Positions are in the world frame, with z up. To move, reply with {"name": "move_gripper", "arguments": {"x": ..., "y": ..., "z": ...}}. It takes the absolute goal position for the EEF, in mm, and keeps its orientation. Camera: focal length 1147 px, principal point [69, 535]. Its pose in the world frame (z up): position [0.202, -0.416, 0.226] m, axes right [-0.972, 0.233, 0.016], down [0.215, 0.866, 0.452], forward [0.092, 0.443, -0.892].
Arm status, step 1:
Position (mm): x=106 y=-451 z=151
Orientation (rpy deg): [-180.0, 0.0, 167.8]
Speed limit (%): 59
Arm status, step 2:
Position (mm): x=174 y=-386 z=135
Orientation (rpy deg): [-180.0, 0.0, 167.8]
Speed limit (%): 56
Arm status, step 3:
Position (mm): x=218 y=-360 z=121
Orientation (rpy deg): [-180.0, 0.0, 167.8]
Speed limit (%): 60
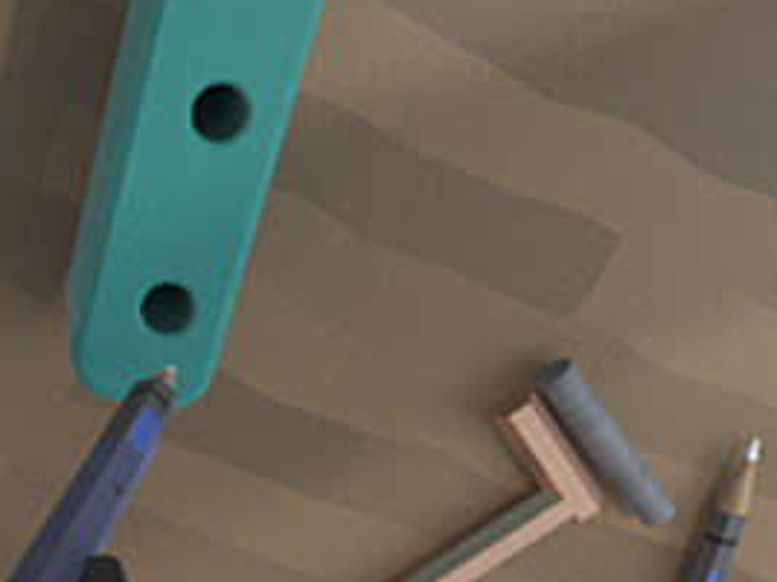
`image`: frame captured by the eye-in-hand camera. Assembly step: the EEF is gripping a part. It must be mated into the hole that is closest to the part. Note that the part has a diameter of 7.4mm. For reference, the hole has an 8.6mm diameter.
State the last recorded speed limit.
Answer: 60%

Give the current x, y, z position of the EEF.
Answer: x=218 y=-360 z=121

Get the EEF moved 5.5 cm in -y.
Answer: {"name": "move_gripper", "arguments": {"x": 218, "y": -415, "z": 121}}

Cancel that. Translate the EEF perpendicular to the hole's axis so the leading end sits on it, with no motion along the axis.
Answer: {"name": "move_gripper", "arguments": {"x": 217, "y": -369, "z": 121}}

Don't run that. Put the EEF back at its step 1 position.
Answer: {"name": "move_gripper", "arguments": {"x": 106, "y": -451, "z": 151}}
